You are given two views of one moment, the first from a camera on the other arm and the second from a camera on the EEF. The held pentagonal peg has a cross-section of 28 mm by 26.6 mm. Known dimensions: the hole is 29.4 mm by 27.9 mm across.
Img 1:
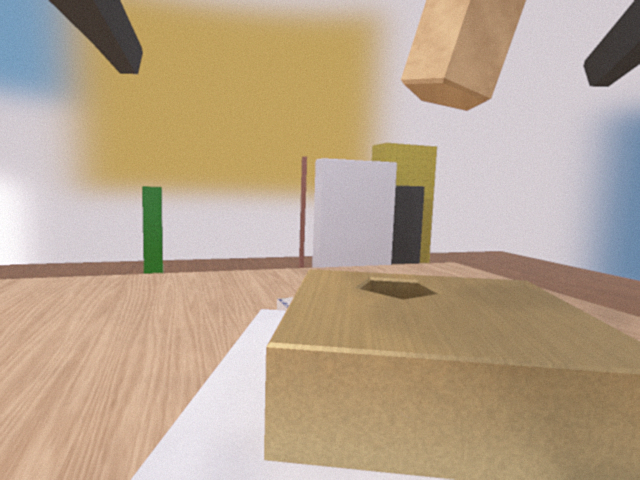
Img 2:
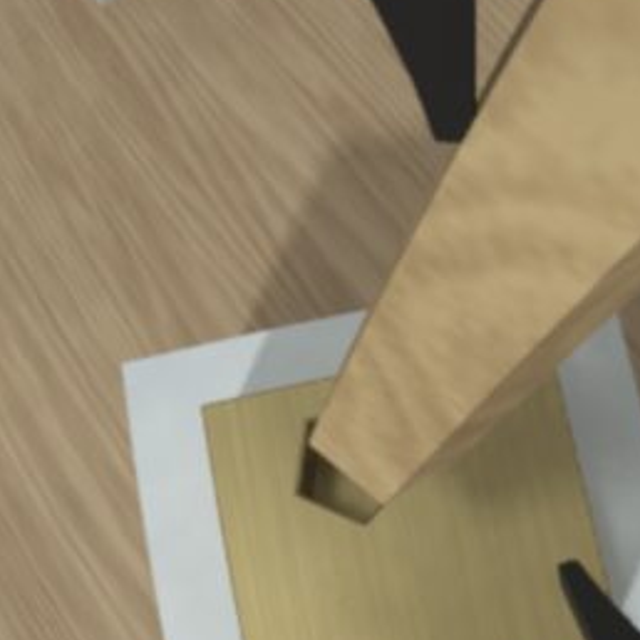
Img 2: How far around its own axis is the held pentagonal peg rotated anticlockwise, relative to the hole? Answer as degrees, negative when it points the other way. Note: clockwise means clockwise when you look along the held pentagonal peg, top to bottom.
-14

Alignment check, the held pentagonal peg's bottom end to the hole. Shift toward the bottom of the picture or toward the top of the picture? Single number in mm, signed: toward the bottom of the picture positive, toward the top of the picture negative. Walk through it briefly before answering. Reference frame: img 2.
Bottom at [385, 428], hole at [352, 461]
Gap along the axis ≈ 65.4 mm
Pushed straight in, it lands at [398, 492]
Its miss has a component of 30.1 px toward the bottom of the picture
Scale that way ≈ 3.95 px/mm
Offset = 30.1 / 3.95 = 7.6 mm
=> -7.6

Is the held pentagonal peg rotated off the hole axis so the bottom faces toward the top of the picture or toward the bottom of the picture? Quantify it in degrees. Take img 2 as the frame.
4 degrees down

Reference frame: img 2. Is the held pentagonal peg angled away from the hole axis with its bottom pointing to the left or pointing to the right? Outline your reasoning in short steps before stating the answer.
Bottom at [385, 428]
50 mm back along its center line: [462, 322]
If it were straight, that would be at [367, 337]
The difference has a component of 94.2 px to the right
At about 7.41 px/mm, that's 94.2 / 7.41 = 12.7 mm
Its top leans asin(12.7 / 50) = 15° that way, so its bottom points to the left
=> Left
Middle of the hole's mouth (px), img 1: [397, 286]
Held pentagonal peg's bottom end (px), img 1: [443, 96]
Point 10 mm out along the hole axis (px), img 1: [399, 259]
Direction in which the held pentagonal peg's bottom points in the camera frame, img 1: [-0.29, 0.95, 0.13]
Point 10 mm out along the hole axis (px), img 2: [348, 453]
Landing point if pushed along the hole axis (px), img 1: [429, 295]

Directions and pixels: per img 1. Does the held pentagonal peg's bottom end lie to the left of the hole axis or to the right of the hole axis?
Right

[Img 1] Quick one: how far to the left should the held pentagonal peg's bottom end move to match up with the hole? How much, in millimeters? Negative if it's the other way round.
11.1
